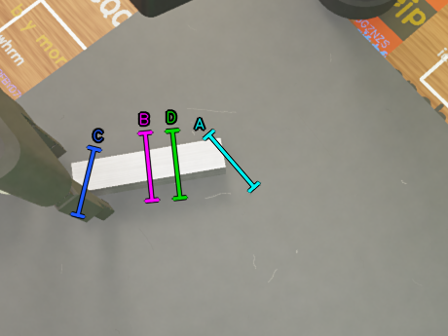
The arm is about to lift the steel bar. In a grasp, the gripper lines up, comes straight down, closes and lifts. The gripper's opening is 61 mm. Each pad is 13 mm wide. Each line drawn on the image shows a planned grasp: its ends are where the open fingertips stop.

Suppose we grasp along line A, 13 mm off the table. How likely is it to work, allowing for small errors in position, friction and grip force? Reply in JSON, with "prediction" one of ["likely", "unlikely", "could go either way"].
{"prediction": "unlikely"}
